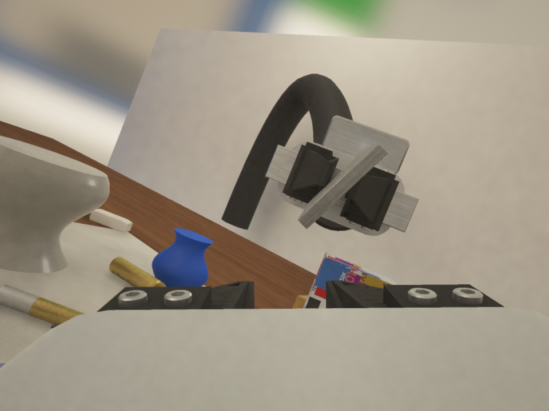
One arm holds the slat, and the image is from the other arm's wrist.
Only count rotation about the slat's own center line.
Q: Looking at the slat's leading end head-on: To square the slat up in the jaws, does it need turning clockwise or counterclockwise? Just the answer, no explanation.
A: Counterclockwise

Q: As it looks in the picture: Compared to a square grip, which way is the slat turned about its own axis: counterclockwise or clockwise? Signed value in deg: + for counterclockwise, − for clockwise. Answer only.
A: -24.4

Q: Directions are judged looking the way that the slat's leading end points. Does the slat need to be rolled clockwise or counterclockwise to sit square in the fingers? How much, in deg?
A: Clockwise, 24.4°

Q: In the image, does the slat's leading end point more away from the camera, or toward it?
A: Toward

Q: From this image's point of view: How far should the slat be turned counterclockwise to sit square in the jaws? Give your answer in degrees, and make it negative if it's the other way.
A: 24.4
